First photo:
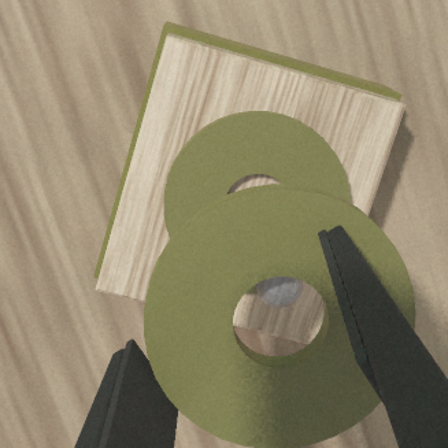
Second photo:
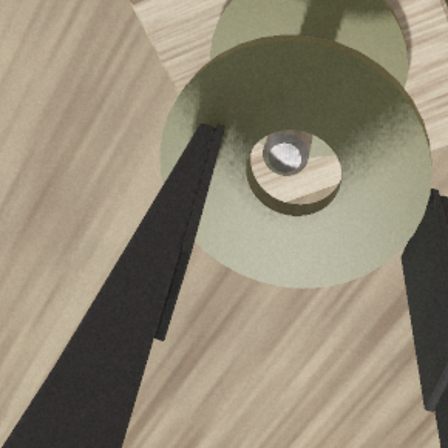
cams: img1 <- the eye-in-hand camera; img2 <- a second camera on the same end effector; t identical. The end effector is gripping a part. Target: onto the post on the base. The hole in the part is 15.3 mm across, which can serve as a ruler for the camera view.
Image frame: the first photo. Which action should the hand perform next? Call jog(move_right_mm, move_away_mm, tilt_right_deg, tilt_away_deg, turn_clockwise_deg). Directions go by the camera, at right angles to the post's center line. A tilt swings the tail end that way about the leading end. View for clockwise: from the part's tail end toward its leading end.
jog(1.4, -2.1, -1, 2, 0)
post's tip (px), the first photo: [280, 289]
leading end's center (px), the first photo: [277, 312]
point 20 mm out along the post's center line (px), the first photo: [296, 347]
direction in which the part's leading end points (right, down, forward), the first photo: [-0.06, -0.14, 0.99]
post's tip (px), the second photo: [284, 158]
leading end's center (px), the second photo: [297, 163]
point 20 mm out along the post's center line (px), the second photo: [270, 215]
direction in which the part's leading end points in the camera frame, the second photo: [0.11, -0.44, 0.89]
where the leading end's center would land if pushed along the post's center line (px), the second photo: [299, 153]
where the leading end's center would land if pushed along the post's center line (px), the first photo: [275, 302]
